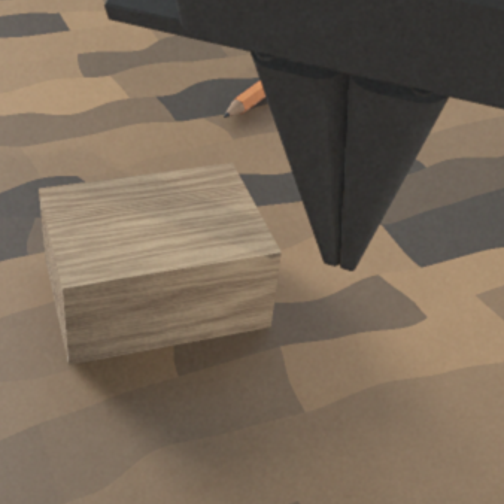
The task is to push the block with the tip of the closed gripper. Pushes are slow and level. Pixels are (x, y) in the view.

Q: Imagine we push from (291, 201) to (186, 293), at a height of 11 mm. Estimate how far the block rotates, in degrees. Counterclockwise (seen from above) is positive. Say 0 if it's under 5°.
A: -35
